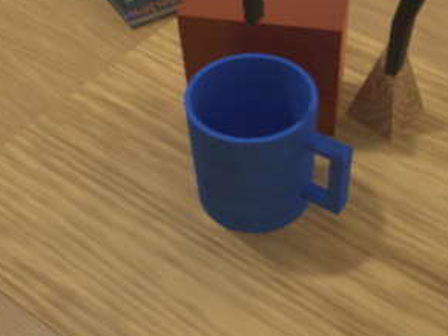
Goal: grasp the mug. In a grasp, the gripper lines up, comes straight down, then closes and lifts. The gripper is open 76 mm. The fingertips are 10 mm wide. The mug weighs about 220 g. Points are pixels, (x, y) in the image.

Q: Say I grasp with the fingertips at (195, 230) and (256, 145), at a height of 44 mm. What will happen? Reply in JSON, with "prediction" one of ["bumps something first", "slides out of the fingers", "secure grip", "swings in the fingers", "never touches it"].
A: {"prediction": "secure grip"}
